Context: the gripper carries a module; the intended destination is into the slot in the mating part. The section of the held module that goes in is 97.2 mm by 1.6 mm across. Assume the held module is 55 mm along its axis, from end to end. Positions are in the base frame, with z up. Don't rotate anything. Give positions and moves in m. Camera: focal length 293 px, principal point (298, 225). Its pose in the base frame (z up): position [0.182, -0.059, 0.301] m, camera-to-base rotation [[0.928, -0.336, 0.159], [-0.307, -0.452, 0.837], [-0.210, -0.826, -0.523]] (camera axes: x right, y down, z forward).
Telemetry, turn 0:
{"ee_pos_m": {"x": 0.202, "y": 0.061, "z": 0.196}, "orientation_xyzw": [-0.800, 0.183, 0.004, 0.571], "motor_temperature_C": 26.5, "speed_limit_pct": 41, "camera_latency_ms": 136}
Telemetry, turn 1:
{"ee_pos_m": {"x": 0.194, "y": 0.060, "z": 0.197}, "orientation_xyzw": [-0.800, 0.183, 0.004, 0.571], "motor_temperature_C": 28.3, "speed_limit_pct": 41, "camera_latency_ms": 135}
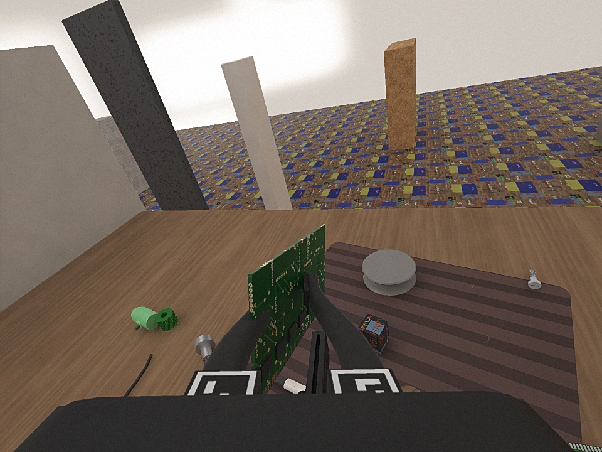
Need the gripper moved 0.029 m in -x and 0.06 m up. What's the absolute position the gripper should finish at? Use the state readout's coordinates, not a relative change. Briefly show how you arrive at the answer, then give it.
Now at {"x": 0.194, "y": 0.060, "z": 0.197}
Move by {"x": -0.029, "y": 0.000, "z": 0.060}
x: 0.194 - 0.029 = 0.165
y: 0.060 + 0.000 = 0.060
z: 0.197 + 0.060 = 0.257
Final answer: {"x": 0.165, "y": 0.060, "z": 0.257}
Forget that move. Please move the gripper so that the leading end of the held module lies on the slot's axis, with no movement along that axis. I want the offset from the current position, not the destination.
{"x": 0.003, "y": 0.001, "z": -0.001}
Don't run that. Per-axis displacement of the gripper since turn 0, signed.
{"x": -0.008, "y": -0.001, "z": 0.001}
